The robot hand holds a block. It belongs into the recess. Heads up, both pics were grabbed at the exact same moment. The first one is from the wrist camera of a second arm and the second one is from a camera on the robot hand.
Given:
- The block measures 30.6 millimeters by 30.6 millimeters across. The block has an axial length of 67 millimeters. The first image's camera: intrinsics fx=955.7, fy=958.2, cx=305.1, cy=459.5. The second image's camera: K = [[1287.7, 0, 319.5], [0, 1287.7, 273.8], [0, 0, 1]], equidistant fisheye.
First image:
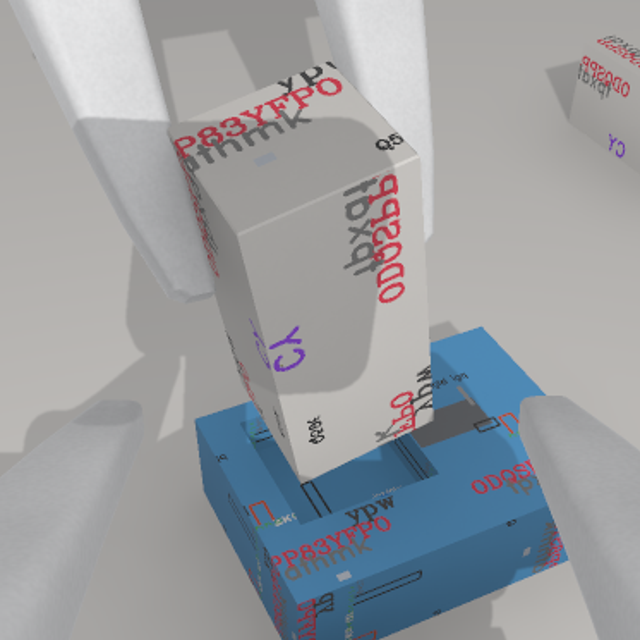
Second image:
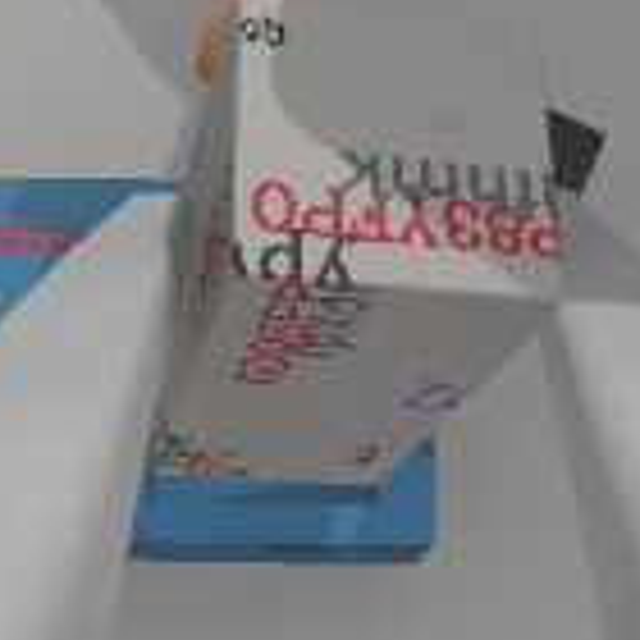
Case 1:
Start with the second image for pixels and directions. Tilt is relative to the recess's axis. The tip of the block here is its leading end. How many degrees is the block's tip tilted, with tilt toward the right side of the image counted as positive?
-10.3°
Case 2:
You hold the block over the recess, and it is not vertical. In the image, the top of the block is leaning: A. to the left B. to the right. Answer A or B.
B
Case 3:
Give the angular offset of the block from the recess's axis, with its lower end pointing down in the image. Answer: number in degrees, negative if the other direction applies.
+4.2
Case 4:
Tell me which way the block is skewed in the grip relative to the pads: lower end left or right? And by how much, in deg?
left, 14.4°
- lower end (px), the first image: [334, 402]
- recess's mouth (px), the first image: [336, 447]
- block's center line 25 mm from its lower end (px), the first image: [320, 322]
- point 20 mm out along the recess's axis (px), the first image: [338, 381]
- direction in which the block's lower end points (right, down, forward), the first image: [0.14, 0.57, 0.81]
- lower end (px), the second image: [265, 373]
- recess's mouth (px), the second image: [263, 393]
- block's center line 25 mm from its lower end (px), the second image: [304, 306]
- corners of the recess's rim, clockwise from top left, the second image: [155, 285], [373, 288], [376, 504], [147, 501]
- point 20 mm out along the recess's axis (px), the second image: [263, 355]
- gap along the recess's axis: 13.4 mm
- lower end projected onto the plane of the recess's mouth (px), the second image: [265, 397]
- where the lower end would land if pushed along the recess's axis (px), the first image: [333, 446]
